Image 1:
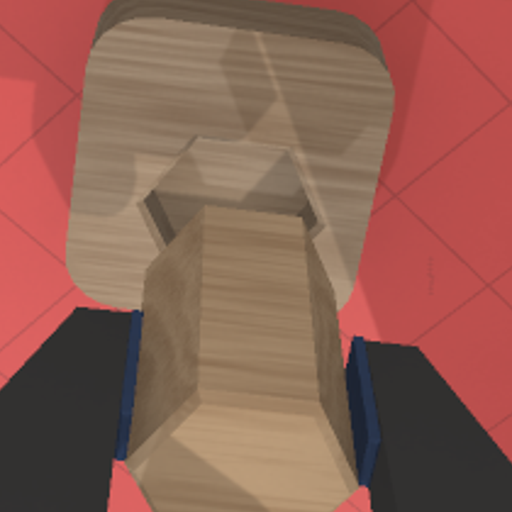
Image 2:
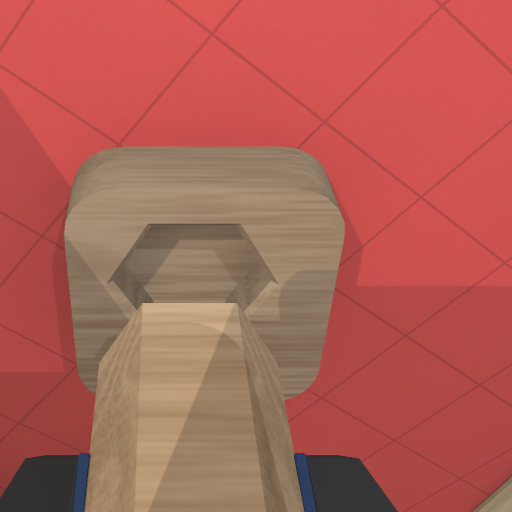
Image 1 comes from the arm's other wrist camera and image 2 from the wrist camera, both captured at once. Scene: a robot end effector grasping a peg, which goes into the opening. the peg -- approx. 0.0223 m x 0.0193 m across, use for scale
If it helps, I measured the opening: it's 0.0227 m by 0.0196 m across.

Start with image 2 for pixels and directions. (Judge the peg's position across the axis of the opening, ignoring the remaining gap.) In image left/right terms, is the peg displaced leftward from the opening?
Yes
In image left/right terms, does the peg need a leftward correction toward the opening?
No
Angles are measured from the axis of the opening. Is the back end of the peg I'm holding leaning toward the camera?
Yes.
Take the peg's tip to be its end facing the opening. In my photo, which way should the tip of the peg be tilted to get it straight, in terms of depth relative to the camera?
Toward the camera
